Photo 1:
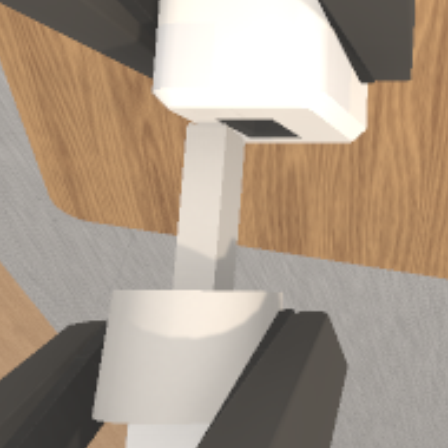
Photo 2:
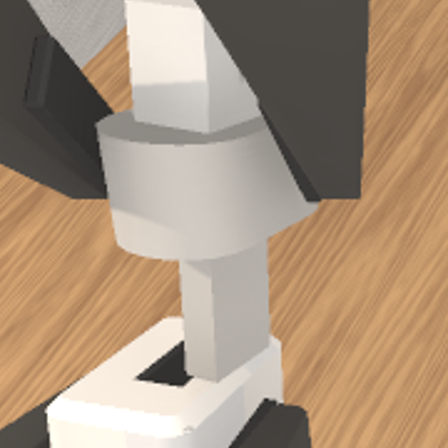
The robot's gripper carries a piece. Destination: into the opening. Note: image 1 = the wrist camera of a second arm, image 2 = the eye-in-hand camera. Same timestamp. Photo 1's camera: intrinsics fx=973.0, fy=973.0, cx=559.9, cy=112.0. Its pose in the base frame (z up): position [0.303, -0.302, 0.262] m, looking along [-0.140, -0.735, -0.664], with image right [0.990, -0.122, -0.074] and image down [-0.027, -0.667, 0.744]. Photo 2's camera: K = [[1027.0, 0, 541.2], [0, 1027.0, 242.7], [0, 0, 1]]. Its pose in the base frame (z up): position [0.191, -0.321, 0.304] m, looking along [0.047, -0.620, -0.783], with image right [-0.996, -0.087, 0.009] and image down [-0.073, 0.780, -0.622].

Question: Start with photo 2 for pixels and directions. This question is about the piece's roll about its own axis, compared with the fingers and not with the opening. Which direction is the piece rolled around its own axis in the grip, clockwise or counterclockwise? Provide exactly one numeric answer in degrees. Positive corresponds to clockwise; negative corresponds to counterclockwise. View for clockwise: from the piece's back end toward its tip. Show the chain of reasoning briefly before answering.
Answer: Across its tip, its midline runs from (215, 357) to (243, 364)
Square in the fingers, that would run from (213, 360) to (246, 361)
So it's rolled about 21° clockwise
So: 21
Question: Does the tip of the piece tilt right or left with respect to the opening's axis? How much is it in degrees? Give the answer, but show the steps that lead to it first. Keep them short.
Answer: Tip at (229, 360)
30 mm back along its center line: (220, 151)
If it were straight, that would be at (217, 151)
The difference has a component of 2.9 px right
At about 8.17 px/mm, that's 2.9 / 8.17 = 0.4 mm
Its back end leans asin(0.4 / 30) = 1° that way, so its tip points left
So: left, 1 degree
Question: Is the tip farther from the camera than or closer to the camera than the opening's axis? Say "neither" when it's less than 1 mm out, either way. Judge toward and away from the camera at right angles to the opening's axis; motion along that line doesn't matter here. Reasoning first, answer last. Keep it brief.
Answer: Photo 2: tip at (229, 360), opening at (187, 358)
Photo 1: tip at (217, 131), opening at (260, 128)
Let g be the gap along the axis, d the offset away from photo 2's camera, and s the offset to the right in photo 2
s ≈ 5.6 mm
In photo 2 it looks -0.9 mm out along the axis: 0.9 g + 0.45 d - 0.01 s = -0.9
In photo 1 it looks -5.4 mm across the axis (right is positive): 0.74 d - 0.67 s = -5.4
Solving: g = 0.2 mm, d = -2.2 mm
So: closer
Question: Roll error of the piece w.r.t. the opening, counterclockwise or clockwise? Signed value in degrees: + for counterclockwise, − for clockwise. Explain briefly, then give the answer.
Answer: Across its tip, its midline runs from (215, 357) to (243, 364)
Matched to the opening, that would run from (214, 358) to (245, 363)
So it's rolled about 7° clockwise
So: -7
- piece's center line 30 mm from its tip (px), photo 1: (198, 365)
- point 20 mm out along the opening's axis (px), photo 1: (251, 283)
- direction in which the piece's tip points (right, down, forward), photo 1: [0.01, -0.98, 0.19]
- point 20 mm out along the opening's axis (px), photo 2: (176, 222)
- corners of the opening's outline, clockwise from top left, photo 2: (140, 377), (193, 335), (230, 341), (180, 384)
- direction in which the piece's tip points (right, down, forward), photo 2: [-0.07, 0.93, 0.35]
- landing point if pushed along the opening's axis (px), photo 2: (229, 362)
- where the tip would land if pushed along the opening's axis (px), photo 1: (217, 130)
